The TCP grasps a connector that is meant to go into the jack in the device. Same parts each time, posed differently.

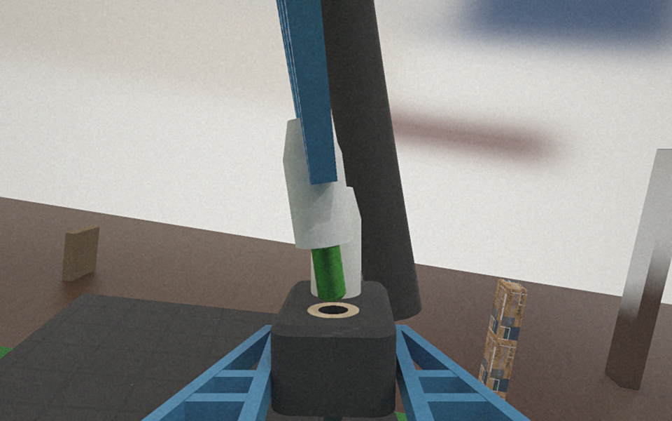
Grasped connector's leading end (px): (332, 298)
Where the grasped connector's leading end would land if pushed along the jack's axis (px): (332, 313)

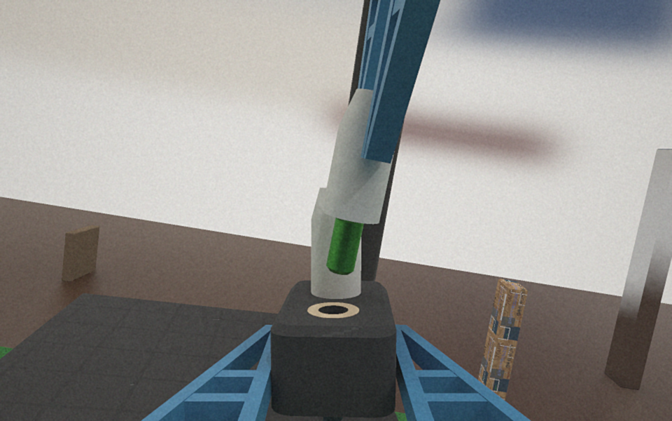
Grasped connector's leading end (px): (339, 271)
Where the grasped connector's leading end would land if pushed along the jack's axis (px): (339, 311)

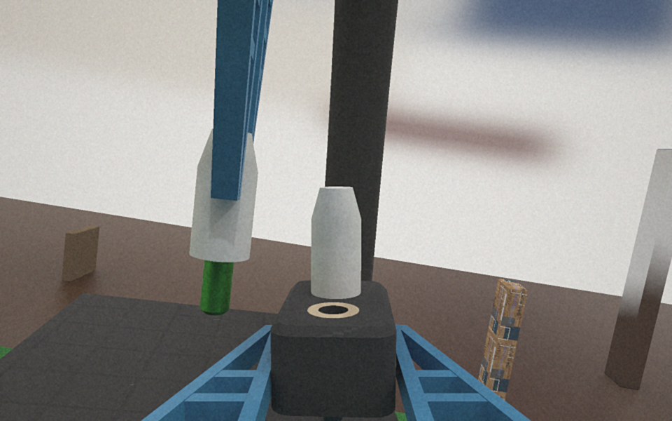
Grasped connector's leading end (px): (214, 312)
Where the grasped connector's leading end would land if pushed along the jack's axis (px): (214, 314)

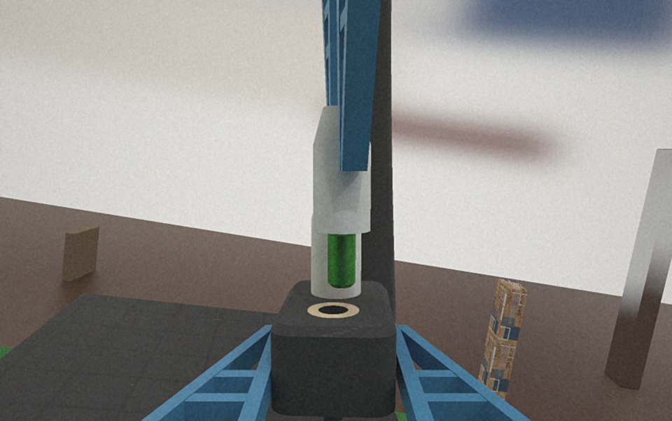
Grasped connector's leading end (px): (341, 285)
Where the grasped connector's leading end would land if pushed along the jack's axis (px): (341, 309)

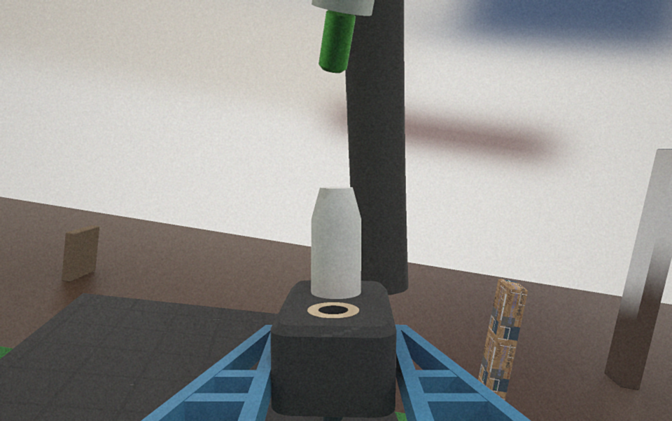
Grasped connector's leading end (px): (331, 70)
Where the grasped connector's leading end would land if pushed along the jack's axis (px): (331, 306)

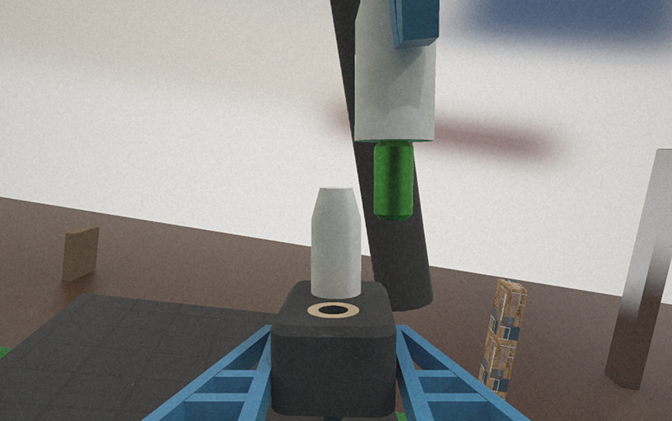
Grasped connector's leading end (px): (393, 219)
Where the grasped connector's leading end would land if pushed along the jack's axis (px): (391, 359)

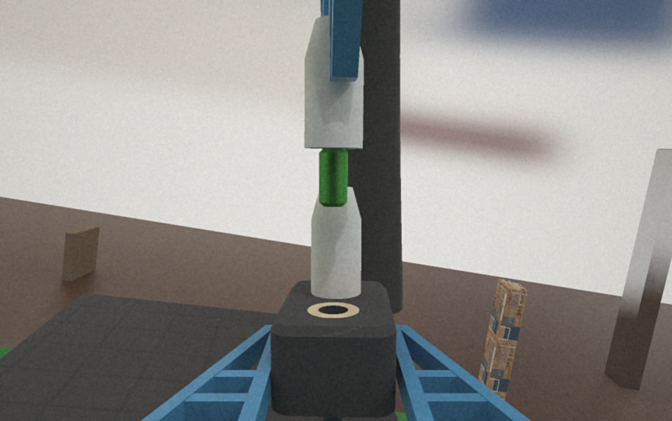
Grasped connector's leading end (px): (333, 206)
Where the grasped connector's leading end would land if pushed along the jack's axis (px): (332, 310)

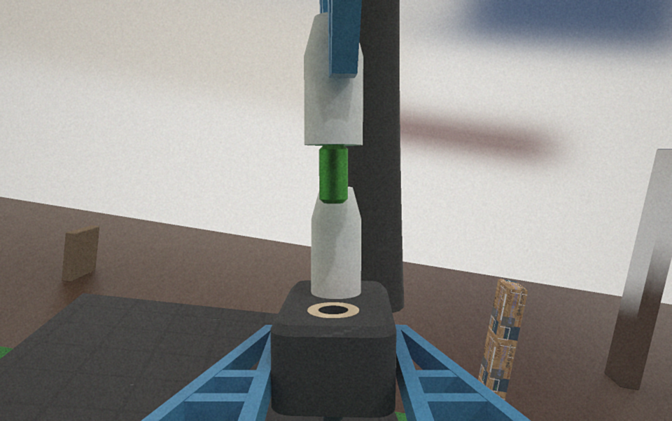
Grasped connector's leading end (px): (333, 203)
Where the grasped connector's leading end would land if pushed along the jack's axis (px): (333, 310)
